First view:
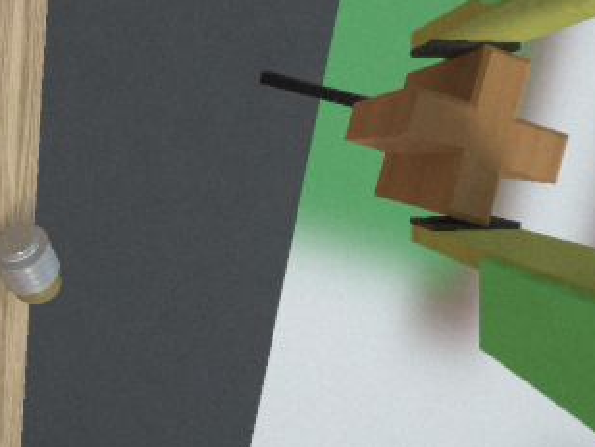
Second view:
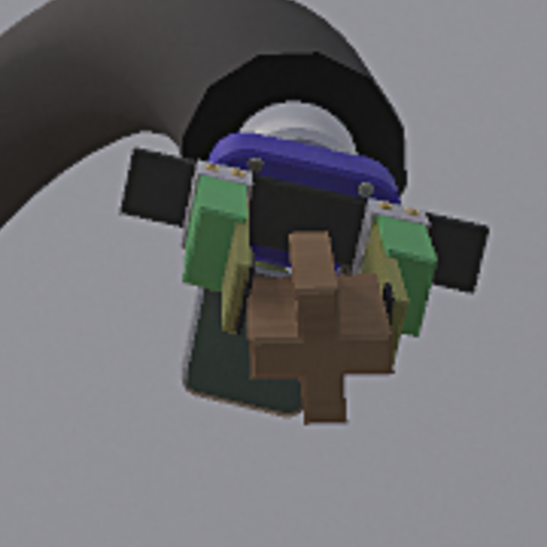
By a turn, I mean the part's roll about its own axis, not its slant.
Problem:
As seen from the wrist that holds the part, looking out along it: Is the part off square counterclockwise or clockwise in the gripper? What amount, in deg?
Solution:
clockwise, 16.0°
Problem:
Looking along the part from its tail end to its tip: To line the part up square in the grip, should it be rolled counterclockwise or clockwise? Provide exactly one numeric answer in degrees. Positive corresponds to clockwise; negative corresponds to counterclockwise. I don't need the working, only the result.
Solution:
-16.0
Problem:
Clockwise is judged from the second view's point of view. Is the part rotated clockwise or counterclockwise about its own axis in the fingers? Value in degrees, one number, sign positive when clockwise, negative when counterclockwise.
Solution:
-16.0
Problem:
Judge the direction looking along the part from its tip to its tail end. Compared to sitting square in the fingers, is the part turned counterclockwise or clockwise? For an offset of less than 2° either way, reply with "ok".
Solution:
counterclockwise
